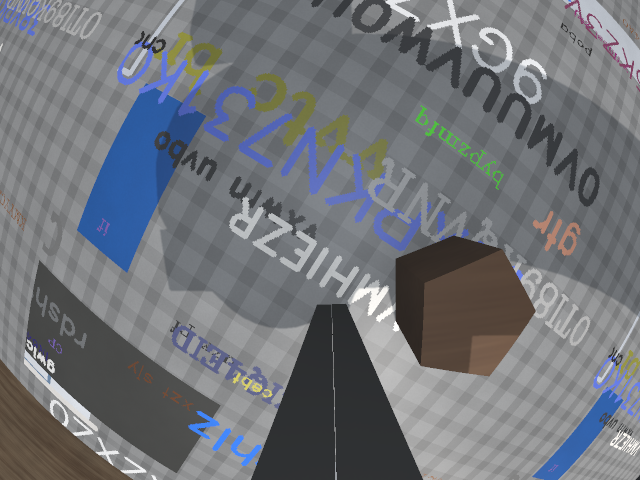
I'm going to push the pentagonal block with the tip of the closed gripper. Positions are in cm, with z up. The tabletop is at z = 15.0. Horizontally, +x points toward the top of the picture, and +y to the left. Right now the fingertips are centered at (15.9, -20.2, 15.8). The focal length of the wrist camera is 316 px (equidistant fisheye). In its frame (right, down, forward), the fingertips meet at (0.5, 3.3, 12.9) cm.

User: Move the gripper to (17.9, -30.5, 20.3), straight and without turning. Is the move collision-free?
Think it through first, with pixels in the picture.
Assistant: Path of the gripper's tip: (332, 318) to (613, 289)
Height above the table: 0.8 cm to 5.3 cm
After 1.9 cm, a finger hits the pentagonal block at (420, 366).
Answer: No

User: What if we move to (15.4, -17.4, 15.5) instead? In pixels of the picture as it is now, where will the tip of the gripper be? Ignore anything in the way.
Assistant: (268, 323)

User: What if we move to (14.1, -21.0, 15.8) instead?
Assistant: (350, 355)
